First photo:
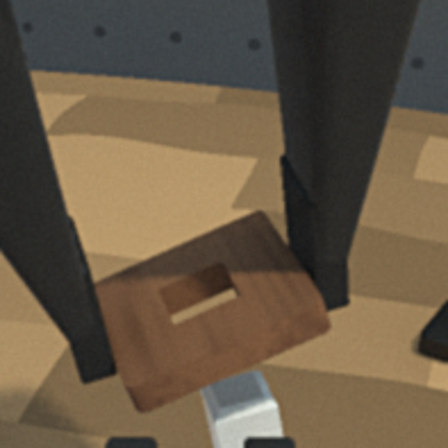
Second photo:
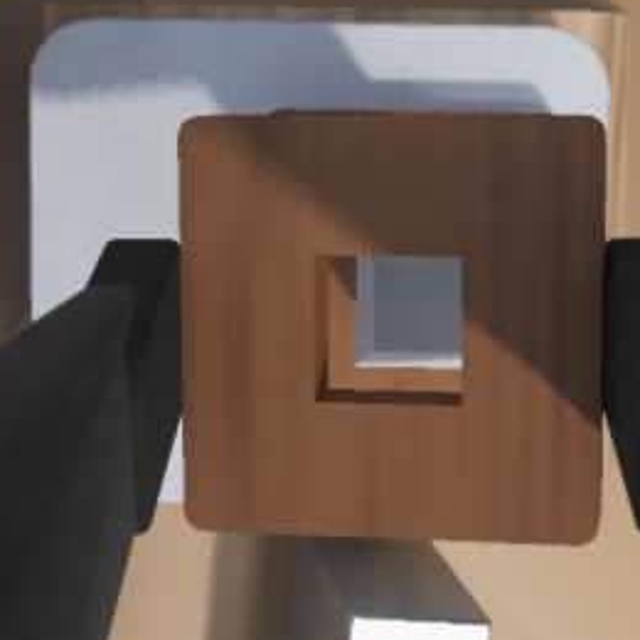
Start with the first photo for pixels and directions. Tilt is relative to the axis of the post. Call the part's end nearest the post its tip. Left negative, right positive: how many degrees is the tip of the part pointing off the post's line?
9°
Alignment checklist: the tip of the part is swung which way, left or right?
right
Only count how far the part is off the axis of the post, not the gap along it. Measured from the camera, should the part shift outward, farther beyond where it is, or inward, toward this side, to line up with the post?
Inward
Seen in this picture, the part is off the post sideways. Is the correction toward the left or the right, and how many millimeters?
Toward the right, 2 mm
